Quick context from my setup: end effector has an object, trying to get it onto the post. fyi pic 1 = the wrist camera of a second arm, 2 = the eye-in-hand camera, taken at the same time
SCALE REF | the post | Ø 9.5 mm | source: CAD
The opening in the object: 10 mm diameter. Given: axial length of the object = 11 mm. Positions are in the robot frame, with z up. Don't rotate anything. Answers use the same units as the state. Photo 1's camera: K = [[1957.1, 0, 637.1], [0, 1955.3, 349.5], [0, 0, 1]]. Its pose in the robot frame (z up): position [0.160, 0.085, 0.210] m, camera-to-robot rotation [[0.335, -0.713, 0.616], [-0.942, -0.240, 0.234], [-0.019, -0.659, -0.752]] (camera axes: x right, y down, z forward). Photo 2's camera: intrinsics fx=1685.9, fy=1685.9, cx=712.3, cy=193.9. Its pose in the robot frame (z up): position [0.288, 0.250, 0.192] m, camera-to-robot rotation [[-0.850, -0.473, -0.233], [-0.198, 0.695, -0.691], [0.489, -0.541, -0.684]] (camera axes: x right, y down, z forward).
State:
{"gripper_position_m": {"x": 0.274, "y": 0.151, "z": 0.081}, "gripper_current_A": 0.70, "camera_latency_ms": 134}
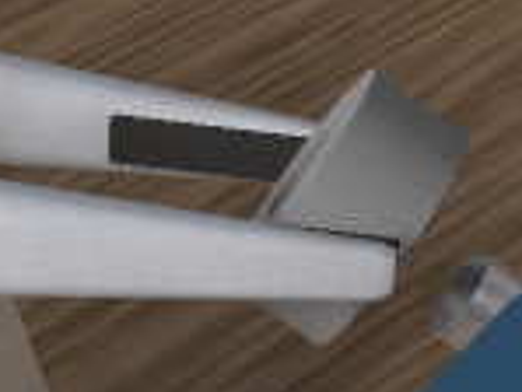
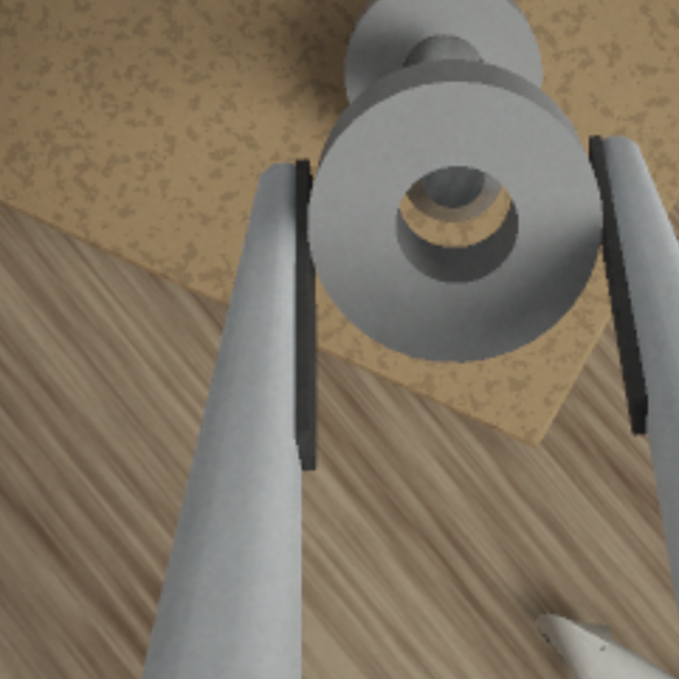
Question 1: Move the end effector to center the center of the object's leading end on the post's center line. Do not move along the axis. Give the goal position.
{"x": 0.274, "y": 0.151, "z": 0.081}
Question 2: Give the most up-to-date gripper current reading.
0.70 A
